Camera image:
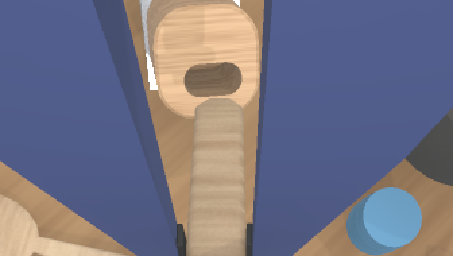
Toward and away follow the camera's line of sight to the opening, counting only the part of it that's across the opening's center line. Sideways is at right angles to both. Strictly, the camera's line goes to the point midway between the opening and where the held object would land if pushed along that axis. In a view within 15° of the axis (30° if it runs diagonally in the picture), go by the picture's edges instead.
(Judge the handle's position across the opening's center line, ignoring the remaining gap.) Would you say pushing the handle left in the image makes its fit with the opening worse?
Yes

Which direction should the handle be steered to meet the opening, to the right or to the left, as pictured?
It should be steered to the right.

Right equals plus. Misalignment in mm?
-1.5 mm

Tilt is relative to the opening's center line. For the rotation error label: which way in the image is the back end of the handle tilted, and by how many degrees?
Left, 15°

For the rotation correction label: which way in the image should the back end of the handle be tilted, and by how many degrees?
Right, 15°

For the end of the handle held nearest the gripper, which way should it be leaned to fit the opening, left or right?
right

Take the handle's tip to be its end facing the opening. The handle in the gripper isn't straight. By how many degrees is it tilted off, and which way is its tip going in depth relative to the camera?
11°, tip toward the camera

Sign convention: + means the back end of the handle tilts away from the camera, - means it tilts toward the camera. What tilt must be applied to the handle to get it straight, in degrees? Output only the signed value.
-11

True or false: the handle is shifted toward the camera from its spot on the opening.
True

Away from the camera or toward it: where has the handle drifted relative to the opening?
Toward it

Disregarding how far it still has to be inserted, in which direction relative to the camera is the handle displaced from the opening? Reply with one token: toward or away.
toward
